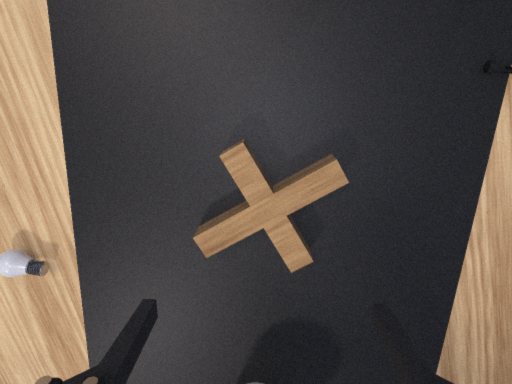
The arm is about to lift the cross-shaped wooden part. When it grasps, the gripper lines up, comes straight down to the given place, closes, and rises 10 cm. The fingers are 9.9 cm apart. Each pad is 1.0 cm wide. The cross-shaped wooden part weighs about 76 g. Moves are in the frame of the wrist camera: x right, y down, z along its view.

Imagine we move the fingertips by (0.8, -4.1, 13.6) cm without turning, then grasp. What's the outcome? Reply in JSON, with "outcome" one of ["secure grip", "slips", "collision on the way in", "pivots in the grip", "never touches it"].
{"outcome": "secure grip"}

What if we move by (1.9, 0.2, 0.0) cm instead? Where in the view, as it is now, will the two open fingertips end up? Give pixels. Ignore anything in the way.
(198, 312) and (414, 317)

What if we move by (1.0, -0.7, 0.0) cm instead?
(178, 292) and (393, 296)
